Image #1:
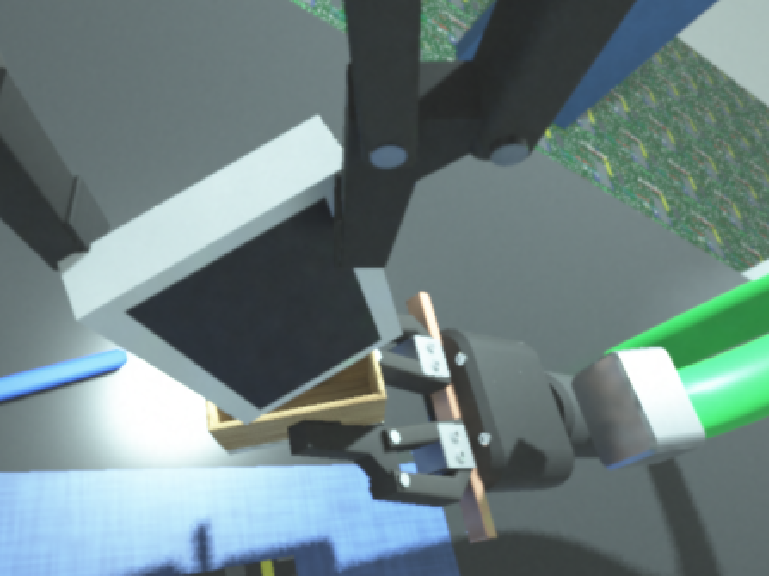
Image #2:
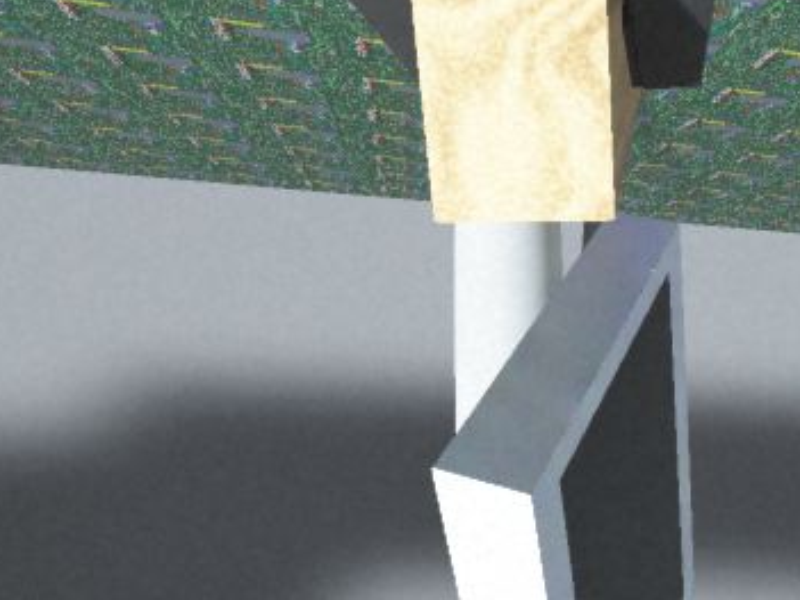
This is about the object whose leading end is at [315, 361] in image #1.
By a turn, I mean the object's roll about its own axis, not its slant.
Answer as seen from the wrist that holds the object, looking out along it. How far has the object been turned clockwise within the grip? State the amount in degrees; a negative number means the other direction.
-27
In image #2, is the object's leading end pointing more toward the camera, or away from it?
Toward
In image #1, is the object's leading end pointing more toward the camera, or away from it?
Away
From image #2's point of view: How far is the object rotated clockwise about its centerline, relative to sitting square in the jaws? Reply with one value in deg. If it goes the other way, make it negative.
27
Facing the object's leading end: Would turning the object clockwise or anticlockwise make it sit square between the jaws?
Anticlockwise
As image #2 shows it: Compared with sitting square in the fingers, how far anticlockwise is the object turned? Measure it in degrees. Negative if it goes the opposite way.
-27
